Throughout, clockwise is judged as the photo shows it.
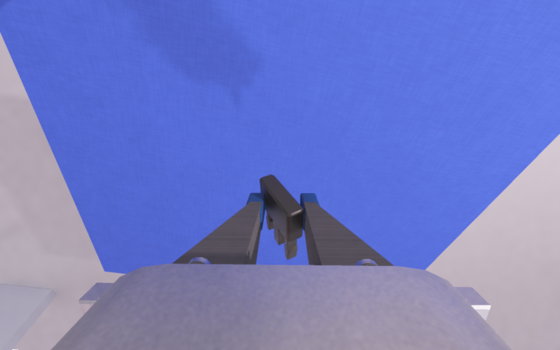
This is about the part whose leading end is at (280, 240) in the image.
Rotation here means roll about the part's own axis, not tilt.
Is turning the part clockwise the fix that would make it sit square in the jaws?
yes
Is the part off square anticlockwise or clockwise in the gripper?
anticlockwise
